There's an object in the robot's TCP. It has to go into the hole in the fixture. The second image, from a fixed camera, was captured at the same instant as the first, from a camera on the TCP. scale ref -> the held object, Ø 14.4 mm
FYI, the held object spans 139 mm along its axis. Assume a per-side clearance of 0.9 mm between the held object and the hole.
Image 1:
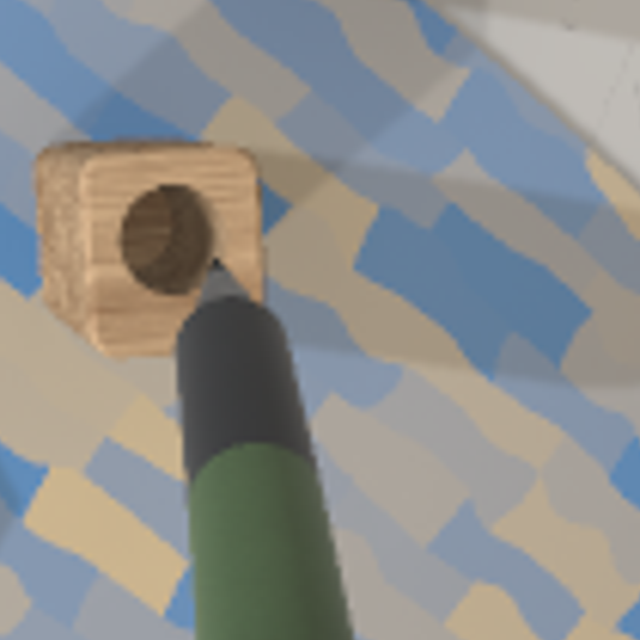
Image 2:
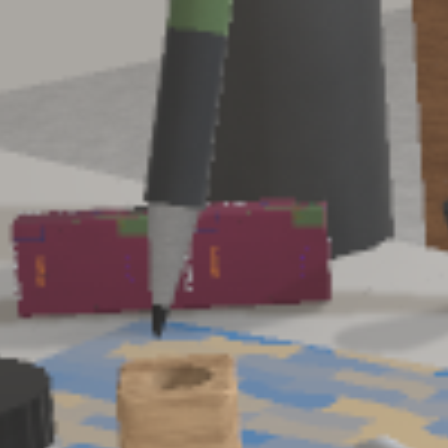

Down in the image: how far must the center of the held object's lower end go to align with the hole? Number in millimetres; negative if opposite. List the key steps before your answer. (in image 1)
Leading end at (217, 264), hole at (174, 240)
Gap along the axis ≈ 8.6 mm
Pushed straight in, it lands at (202, 258)
Its miss has a component of 17.0 px down in the image
Scale that way ≈ 6.86 px/mm
Offset = 17.0 / 6.86 = 2.5 mm
Answer: -2.5

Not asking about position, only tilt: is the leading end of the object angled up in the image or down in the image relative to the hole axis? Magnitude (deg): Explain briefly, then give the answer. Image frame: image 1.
Leading end at (217, 264)
50 mm back along its center line: (242, 418)
If it were straight, that would be at (328, 308)
The difference has a component of 116.4 px down in the image
At about 8.82 px/mm, that's 116.4 / 8.82 = 13.2 mm
Its tail end leans asin(13.2 / 50) = 15° that way, so its leading end points up in the image
Answer: up, 15°

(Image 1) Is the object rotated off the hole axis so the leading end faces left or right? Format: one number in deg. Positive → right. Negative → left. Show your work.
Leading end at (217, 264)
50 mm back along its center line: (242, 418)
If it were straight, that would be at (328, 308)
The difference has a component of 71.9 px left
At about 8.37 px/mm, that's 71.9 / 8.37 = 8.6 mm
Its tail end leans asin(8.6 / 50) = 10° that way, so its leading end points right
Answer: 10

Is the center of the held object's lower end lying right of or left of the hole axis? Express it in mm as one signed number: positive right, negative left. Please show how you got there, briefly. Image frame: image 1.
Leading end at (217, 264), hole at (174, 240)
Gap along the axis ≈ 8.6 mm
Pushed straight in, it lands at (202, 258)
Its miss has a component of 28.9 px right
Scale that way ≈ 6.64 px/mm
Offset = 28.9 / 6.64 = 4.4 mm
Answer: 4.4
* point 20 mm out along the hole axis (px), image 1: (208, 252)
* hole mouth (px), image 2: (177, 377)
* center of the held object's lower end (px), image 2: (156, 338)
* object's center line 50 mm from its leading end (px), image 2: (185, 121)
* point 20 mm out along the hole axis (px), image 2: (170, 292)
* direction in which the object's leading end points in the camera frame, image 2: [-0.13, 0.99, -0.06]
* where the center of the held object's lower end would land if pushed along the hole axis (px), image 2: (159, 374)
